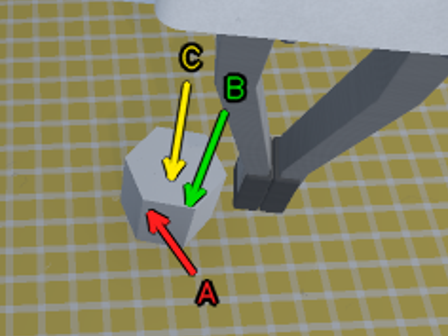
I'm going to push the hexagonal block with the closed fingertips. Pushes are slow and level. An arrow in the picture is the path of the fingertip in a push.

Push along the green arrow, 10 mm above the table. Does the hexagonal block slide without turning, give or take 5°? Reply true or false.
false
